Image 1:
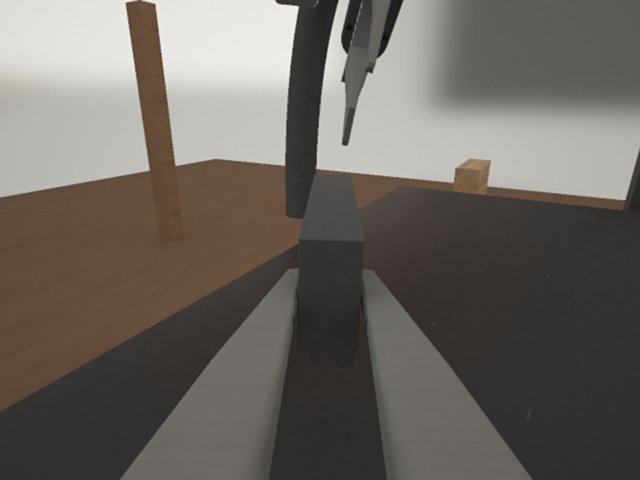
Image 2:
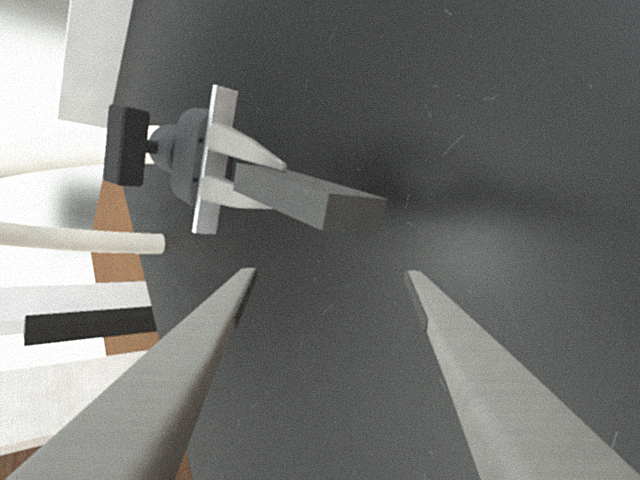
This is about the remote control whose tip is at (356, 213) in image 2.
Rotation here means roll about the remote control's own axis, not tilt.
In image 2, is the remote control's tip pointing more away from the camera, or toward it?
toward
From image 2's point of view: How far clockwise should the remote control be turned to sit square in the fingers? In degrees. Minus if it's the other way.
1.6
